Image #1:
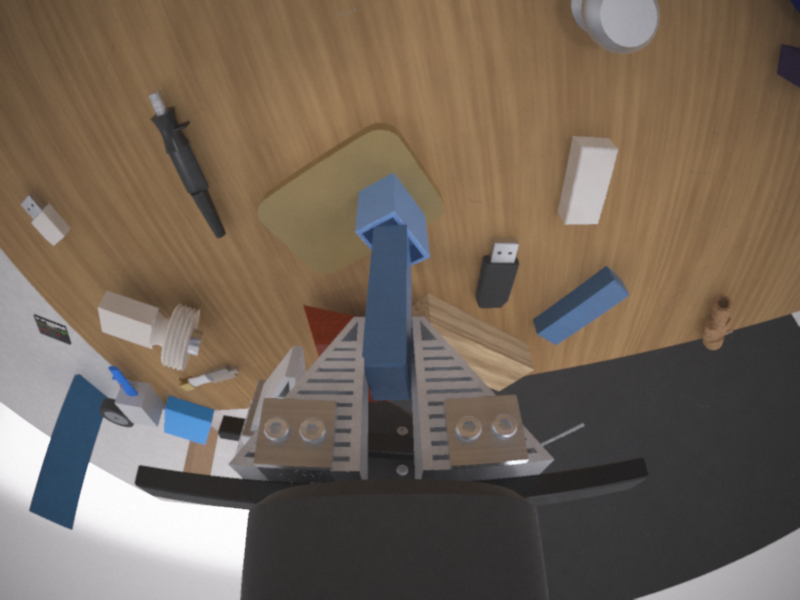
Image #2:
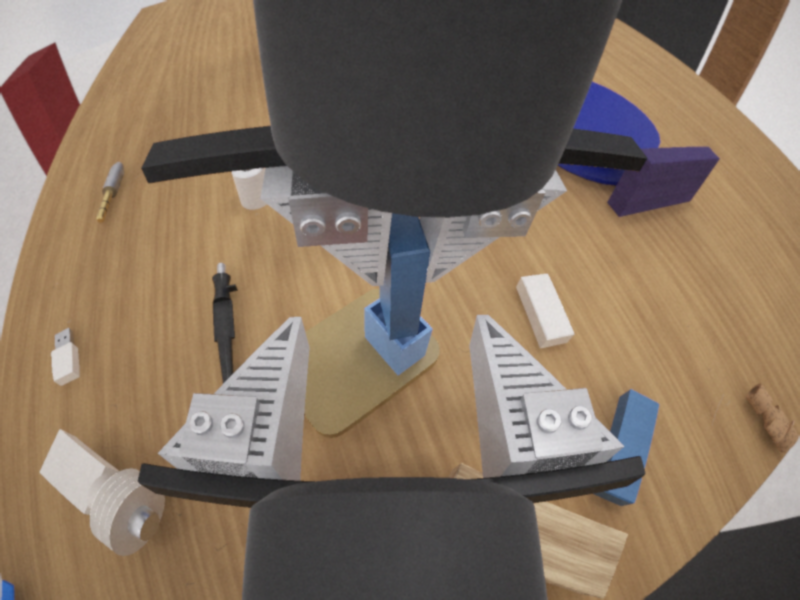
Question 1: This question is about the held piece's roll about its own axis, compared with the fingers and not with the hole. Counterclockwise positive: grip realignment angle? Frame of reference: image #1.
-6°

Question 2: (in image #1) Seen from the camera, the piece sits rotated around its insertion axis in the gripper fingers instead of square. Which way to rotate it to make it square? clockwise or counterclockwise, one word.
clockwise

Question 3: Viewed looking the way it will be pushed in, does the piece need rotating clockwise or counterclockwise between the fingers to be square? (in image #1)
clockwise

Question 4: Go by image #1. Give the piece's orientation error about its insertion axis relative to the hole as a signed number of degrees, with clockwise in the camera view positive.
26°

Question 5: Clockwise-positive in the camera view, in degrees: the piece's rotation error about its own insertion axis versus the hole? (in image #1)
26°

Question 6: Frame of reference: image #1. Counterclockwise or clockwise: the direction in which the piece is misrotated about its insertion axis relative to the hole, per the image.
clockwise

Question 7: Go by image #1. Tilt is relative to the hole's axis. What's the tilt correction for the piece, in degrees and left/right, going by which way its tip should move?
2° left

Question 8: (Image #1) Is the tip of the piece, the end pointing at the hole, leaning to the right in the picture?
Yes

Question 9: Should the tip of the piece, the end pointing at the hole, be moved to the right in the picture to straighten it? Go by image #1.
No
